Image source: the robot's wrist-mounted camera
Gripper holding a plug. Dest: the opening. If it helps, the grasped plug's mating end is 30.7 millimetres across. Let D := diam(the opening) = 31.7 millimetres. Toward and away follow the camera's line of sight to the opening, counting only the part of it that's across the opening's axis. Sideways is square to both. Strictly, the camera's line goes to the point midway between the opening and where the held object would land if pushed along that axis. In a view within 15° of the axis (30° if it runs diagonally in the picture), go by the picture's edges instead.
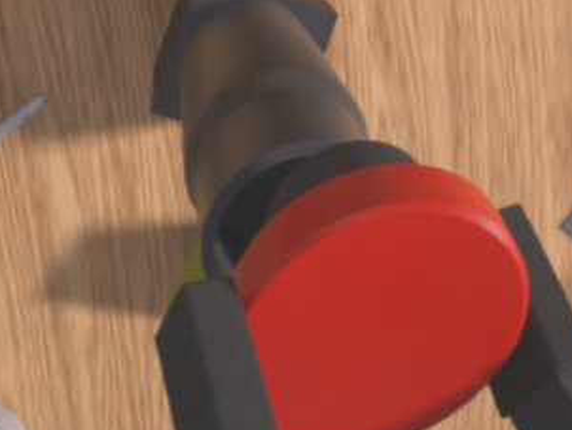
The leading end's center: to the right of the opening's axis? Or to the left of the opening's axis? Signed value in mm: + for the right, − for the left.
+9
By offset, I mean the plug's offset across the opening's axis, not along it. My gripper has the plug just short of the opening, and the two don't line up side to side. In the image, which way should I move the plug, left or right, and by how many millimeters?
Left, 9 mm
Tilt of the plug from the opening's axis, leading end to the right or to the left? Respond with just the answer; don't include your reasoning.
Right
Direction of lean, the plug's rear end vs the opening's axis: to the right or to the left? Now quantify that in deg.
Left, 3°
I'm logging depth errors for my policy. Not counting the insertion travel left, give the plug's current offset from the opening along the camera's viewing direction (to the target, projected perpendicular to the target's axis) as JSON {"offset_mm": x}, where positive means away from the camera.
{"offset_mm": -6}
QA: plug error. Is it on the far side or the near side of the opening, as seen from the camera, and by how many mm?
Near side, 6 mm
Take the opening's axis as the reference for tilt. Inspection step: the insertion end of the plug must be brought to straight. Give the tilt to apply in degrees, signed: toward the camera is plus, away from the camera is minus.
-7°
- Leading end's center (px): (348, 217)
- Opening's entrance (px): (301, 239)
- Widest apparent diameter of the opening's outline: 179 px
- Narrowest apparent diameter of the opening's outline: 151 px
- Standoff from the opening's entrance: 12 mm
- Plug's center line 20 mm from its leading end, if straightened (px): (371, 271)
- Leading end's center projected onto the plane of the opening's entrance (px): (337, 191)
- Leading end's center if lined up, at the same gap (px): (309, 268)
